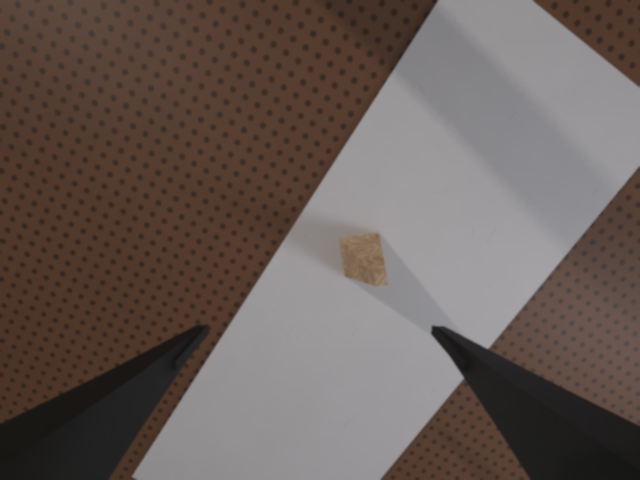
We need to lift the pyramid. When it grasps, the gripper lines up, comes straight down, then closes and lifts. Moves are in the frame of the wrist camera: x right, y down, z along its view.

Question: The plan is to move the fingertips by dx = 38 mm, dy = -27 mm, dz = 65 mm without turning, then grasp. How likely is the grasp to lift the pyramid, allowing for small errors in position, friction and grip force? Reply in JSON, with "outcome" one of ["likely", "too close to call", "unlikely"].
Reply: {"outcome": "too close to call"}
